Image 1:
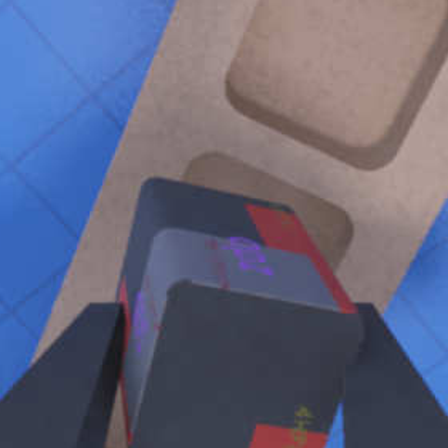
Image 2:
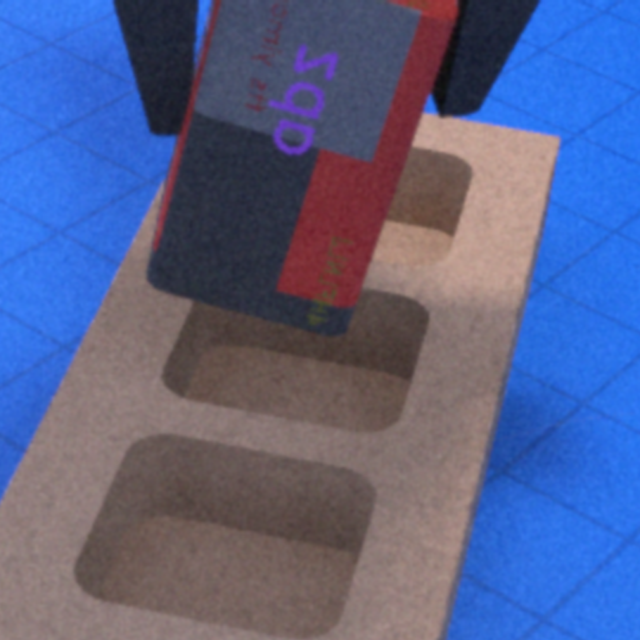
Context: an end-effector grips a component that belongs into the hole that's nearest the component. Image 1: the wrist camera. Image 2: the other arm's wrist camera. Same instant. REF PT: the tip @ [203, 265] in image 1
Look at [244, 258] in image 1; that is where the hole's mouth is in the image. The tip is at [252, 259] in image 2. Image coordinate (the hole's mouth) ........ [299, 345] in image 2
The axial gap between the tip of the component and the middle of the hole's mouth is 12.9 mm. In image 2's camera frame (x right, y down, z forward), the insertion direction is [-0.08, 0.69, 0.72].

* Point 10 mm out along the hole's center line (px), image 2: [303, 287]
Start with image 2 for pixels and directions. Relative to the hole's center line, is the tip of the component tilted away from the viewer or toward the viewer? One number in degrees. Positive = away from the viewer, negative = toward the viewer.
-1
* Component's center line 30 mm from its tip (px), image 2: [310, 67]
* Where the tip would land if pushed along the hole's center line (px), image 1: [208, 242]
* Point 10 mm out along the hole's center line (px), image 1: [242, 276]
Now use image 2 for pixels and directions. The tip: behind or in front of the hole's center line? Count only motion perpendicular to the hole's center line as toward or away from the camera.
Behind
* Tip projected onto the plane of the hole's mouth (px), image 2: [248, 334]
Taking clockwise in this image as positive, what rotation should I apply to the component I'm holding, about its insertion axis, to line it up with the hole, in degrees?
+9°
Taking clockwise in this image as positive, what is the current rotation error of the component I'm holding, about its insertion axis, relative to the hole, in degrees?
-9°
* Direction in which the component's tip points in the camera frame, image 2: [-0.27, 0.68, 0.68]
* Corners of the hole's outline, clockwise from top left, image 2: [212, 259], [435, 300], [394, 439], [152, 393]
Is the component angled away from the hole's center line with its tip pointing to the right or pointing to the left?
Left
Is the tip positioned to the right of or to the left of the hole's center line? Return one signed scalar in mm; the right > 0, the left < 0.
-7.4
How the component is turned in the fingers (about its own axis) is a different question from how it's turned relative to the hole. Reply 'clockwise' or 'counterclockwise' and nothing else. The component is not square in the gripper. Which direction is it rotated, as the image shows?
clockwise
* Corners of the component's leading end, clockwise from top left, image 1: [143, 172], [299, 207], [257, 347], [109, 321]
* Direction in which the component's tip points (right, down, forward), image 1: [-0.21, -0.44, 0.88]
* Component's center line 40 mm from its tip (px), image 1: [237, 363]
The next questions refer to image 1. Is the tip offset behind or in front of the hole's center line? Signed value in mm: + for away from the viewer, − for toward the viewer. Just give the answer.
-2.1
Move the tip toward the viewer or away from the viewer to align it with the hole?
Away
